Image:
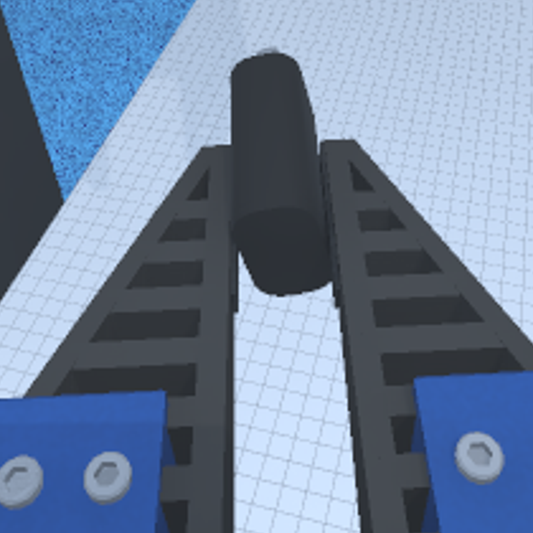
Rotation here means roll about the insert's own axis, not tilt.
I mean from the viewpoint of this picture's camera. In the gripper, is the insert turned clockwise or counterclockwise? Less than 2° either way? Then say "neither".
Counterclockwise
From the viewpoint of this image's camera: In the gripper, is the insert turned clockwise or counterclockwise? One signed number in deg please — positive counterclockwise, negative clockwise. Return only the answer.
12
